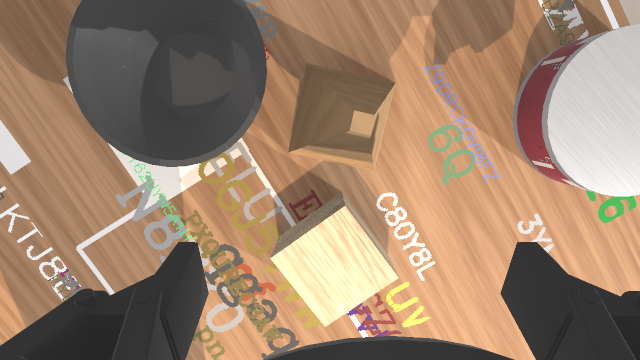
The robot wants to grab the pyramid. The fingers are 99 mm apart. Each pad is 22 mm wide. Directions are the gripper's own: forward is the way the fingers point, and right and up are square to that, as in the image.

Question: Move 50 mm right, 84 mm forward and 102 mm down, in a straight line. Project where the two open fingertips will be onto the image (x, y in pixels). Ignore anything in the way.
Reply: (340, 294) and (491, 294)

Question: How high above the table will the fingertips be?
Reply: -2 mm

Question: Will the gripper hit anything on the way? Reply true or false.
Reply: true

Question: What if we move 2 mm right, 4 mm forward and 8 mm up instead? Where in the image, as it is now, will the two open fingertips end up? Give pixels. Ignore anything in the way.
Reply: (210, 242) and (514, 241)

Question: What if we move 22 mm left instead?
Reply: (135, 268) and (438, 268)
